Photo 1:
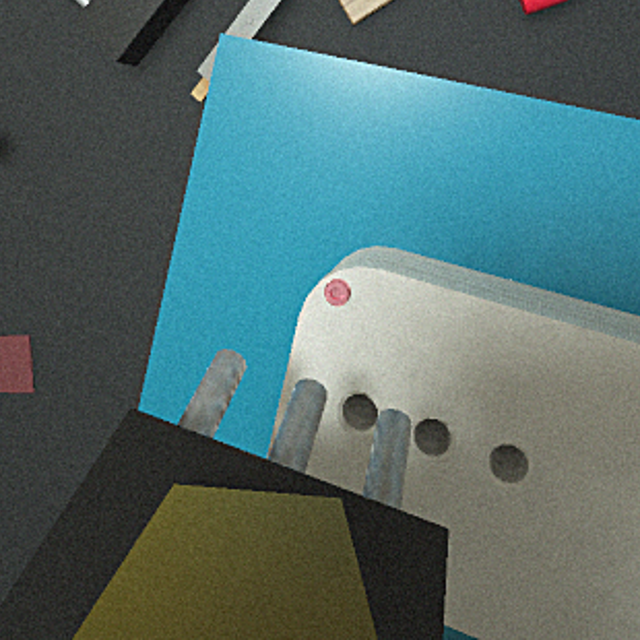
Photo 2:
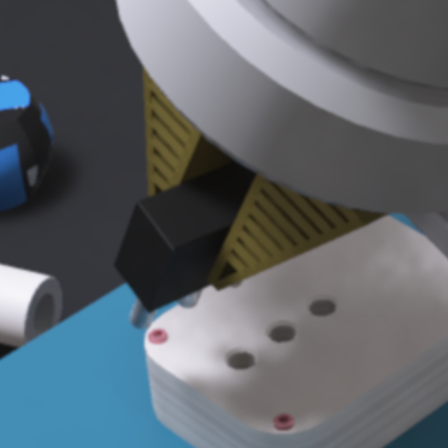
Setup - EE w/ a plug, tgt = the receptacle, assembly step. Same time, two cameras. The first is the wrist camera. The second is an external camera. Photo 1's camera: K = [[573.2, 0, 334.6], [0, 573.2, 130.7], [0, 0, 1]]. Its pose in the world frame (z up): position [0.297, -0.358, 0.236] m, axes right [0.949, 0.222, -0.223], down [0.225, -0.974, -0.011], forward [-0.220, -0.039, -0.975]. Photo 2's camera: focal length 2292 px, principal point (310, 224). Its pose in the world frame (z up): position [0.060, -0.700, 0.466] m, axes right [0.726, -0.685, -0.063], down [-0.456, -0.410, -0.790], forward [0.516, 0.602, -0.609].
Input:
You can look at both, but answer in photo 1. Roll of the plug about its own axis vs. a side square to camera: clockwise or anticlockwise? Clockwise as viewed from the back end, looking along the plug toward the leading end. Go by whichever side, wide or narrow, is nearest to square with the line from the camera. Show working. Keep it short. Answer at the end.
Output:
Across its leading end, its midline runs from (216, 356) to (409, 427)
Square to the camera, that would run from (216, 355) to (409, 429)
So it's rolled about 2° anticlockwise
Answer: Anticlockwise
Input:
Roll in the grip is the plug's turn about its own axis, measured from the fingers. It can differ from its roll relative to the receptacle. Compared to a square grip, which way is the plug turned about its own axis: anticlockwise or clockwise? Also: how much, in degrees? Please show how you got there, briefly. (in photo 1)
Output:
Across its leading end, its midline runs from (216, 356) to (409, 427)
Square in the fingers, that would run from (215, 365) to (412, 419)
So it's rolled about 7° clockwise
Answer: 7 degrees clockwise
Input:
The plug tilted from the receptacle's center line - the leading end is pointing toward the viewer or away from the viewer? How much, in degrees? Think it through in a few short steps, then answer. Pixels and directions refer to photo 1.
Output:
Leading end at (311, 391)
10 mm back along its center line: (289, 456)
If it were straight, that would be at (289, 426)
The difference has a component of 31.9 px away from the viewer
At about 7.92 px/mm, that's 31.9 / 7.92 = 4.0 mm
Its back end leans asin(4.0 / 10) = 24° that way, so its leading end points toward the viewer
Answer: 24 degrees toward
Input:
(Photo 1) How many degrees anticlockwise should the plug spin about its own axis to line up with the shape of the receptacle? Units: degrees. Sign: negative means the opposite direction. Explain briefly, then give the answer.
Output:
Across its leading end, its midline runs from (216, 356) to (409, 427)
Matched to the receptacle, that would run from (215, 363) to (411, 421)
So it's rolled about 5° clockwise
Answer: 5
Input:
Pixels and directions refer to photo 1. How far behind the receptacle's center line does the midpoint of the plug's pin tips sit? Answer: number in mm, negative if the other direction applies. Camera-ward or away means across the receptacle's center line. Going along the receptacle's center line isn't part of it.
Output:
-7.3
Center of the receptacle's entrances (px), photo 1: (431, 439)
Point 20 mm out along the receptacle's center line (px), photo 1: (422, 522)
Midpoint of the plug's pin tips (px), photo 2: (186, 299)
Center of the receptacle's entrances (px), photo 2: (282, 331)
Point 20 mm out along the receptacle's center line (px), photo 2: (275, 259)
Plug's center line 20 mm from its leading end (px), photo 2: (209, 244)
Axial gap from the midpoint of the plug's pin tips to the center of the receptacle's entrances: 15.3 mm
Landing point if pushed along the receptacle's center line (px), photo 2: (193, 353)
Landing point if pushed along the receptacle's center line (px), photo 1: (335, 351)
